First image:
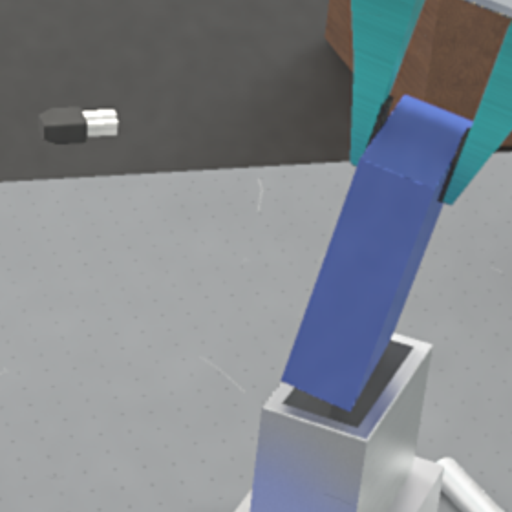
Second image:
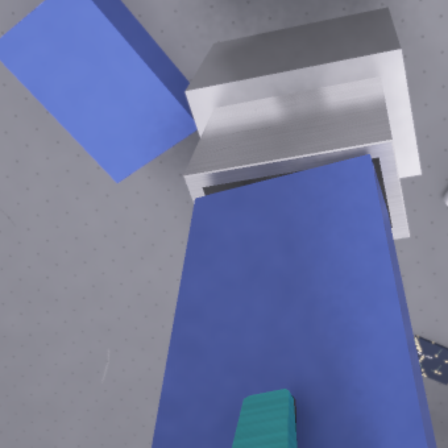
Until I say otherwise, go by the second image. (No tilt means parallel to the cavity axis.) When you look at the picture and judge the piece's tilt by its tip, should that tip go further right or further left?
The tip should go further right.
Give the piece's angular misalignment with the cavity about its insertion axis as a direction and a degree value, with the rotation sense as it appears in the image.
anticlockwise 4 deg
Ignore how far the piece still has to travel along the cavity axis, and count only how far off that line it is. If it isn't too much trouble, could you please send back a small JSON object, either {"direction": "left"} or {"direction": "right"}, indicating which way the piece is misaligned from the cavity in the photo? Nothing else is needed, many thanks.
{"direction": "left"}
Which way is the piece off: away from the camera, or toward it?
toward
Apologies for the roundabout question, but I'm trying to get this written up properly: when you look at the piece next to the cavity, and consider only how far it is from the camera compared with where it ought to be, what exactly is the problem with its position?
It's too close to the camera
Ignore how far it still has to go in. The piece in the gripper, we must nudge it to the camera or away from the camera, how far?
Away from the camera, 3.8 mm.
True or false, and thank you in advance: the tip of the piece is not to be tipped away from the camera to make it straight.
False
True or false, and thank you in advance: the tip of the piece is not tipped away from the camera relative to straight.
True
